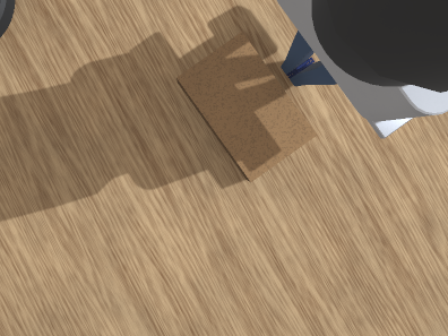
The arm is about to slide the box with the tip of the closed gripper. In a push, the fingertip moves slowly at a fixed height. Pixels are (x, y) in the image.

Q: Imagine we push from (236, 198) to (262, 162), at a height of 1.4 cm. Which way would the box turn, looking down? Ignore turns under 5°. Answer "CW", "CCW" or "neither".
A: CCW
